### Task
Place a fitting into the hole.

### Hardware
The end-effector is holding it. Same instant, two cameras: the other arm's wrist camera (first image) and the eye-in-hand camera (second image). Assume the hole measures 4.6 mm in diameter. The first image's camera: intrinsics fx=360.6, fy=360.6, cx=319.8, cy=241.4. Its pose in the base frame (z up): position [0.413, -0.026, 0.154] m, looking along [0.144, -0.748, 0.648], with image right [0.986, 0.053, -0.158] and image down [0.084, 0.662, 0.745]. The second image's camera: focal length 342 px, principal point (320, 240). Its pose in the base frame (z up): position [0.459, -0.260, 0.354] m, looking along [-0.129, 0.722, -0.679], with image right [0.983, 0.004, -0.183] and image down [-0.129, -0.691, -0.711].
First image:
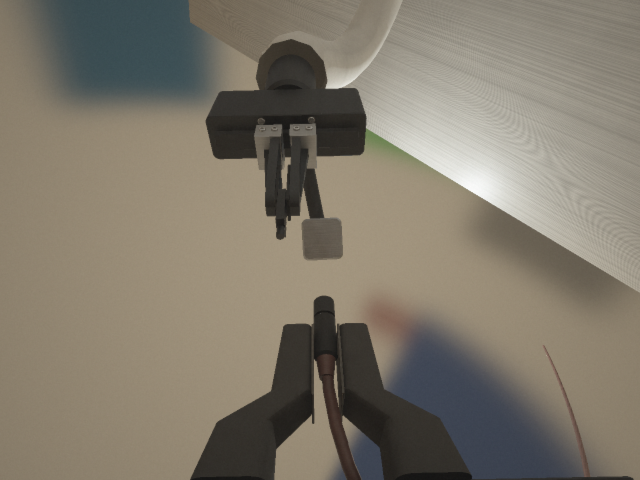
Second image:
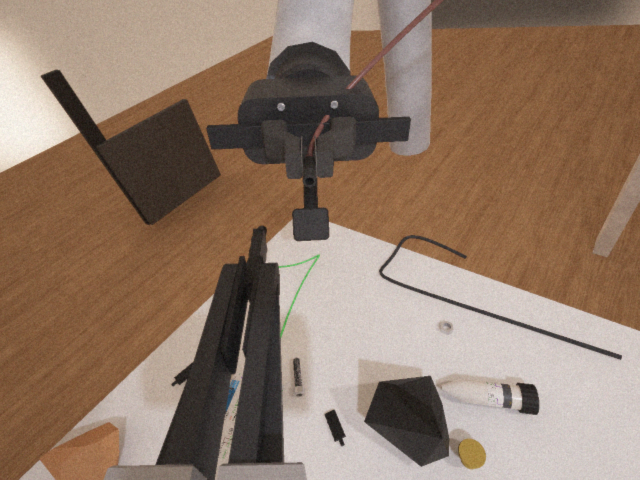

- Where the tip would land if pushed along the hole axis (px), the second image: (271, 172)
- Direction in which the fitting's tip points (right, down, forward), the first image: [0.04, 0.67, -0.74]
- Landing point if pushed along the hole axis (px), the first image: (271, 314)
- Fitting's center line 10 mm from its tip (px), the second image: (259, 246)

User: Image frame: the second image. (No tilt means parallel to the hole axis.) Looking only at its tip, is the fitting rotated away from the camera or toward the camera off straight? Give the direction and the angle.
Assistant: Toward the camera, 5°

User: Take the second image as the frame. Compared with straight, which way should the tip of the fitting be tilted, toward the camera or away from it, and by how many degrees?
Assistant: Away from the camera, 5°
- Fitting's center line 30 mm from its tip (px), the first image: (282, 199)
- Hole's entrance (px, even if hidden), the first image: (323, 301)
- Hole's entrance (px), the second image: (309, 181)
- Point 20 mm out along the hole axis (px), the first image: (322, 265)
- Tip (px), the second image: (262, 229)
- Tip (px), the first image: (280, 236)

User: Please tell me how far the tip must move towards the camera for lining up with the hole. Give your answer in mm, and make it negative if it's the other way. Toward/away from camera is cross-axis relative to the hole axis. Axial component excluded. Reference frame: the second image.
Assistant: -3

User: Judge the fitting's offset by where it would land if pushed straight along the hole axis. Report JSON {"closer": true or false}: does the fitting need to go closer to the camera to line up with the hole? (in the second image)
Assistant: {"closer": false}
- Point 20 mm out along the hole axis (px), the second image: (309, 202)

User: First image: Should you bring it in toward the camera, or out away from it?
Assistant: In toward the camera
